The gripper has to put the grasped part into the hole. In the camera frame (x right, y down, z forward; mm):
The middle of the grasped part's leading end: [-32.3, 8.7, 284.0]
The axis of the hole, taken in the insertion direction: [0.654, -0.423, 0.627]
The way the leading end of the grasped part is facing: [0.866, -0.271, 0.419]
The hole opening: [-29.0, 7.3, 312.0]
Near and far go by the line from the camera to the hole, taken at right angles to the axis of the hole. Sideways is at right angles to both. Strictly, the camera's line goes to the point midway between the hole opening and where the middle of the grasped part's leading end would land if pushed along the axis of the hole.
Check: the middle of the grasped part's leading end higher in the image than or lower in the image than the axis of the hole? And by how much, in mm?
higher, 1 mm
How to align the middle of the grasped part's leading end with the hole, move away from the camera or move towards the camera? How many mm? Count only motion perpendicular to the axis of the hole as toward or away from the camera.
away, 20 mm
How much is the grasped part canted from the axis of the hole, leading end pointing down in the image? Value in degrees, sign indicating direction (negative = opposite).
14
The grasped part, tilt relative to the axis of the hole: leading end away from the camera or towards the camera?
towards
